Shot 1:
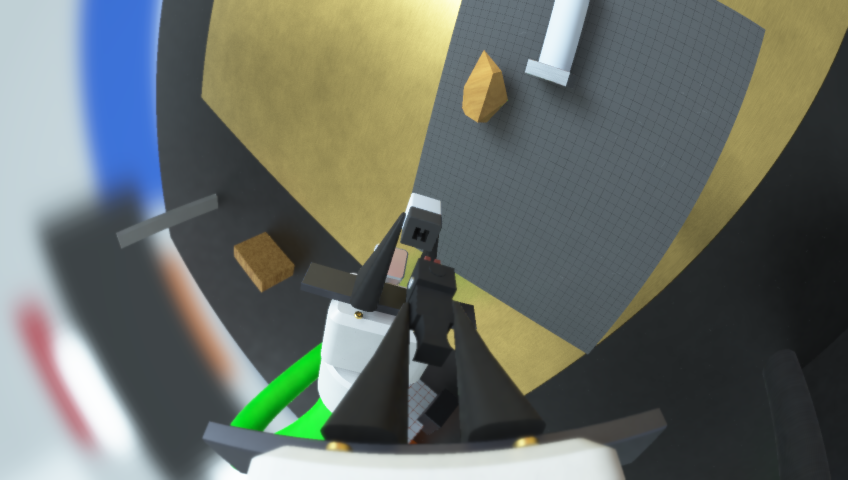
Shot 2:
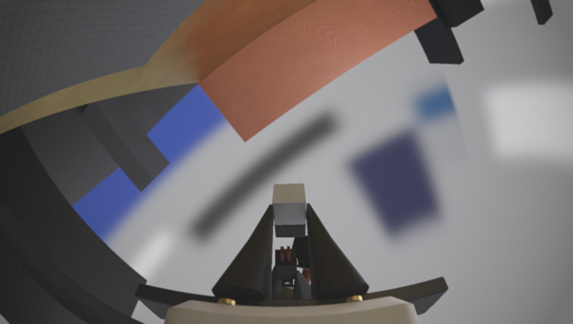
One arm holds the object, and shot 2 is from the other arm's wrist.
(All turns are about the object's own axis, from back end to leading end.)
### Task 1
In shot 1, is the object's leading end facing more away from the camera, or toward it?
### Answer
away
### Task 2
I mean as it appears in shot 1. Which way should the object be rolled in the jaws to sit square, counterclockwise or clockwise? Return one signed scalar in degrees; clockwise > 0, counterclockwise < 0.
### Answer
-23
